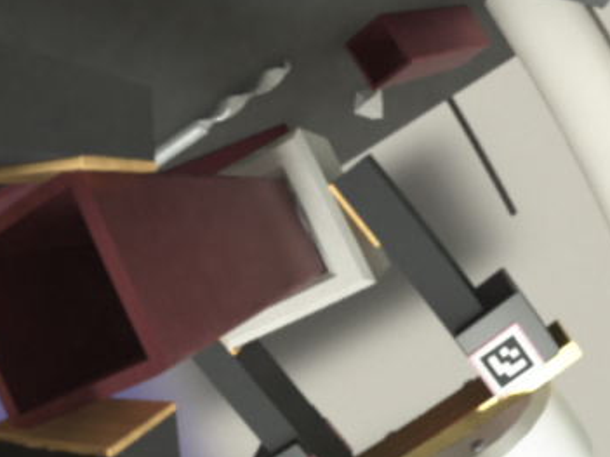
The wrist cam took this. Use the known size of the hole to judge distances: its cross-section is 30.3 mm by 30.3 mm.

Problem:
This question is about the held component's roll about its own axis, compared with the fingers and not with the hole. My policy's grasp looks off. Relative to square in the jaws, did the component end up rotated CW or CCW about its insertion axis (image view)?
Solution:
CCW

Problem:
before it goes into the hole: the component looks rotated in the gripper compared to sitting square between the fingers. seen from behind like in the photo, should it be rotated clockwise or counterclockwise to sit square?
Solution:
clockwise

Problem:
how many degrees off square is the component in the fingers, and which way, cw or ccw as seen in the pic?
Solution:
23° ccw
